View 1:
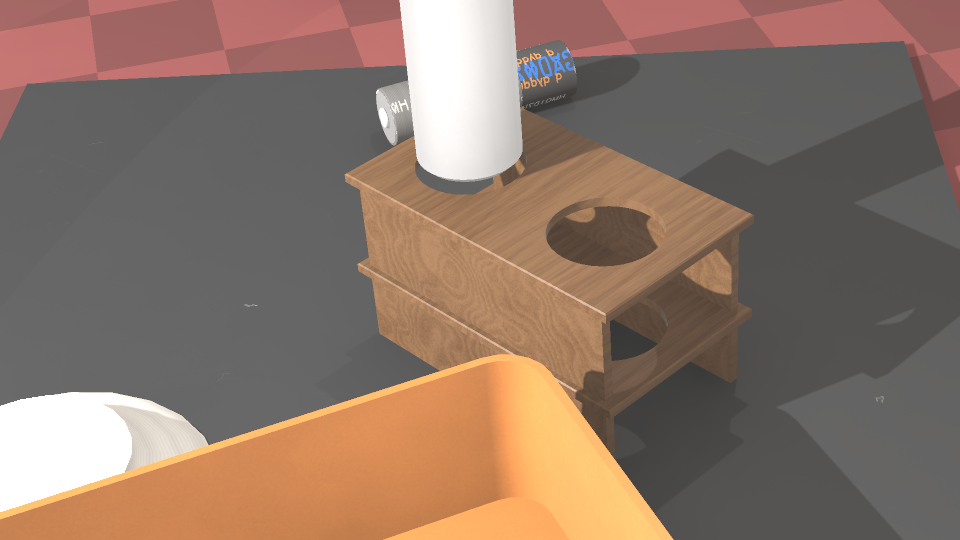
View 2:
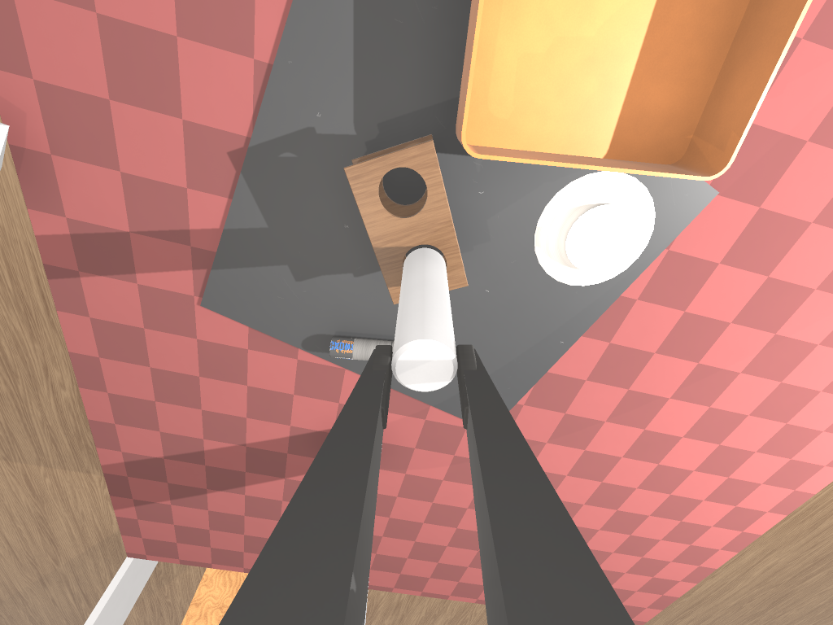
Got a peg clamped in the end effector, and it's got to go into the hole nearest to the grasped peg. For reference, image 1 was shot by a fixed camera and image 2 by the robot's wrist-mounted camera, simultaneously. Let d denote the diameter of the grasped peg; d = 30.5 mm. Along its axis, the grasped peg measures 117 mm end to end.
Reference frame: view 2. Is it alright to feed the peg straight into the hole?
Yes. It's lined up and straight, so push it straight in.
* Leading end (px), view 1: (470, 156)
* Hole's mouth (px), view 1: (470, 163)
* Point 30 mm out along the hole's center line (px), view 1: (462, 72)
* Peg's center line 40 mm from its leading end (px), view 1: (459, 32)
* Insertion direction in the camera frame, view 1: [0.08, 0.81, 0.59]
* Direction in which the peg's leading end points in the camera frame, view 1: [0.07, 0.81, 0.58]
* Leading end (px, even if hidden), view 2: (424, 267)
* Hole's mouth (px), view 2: (424, 265)
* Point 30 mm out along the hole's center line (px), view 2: (424, 283)
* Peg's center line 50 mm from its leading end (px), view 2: (424, 300)
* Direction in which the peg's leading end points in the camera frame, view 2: [0.01, -0.53, 0.85]
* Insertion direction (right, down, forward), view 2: [0.01, -0.53, 0.85]
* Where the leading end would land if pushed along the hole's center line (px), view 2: (424, 265)
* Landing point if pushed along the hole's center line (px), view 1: (470, 163)
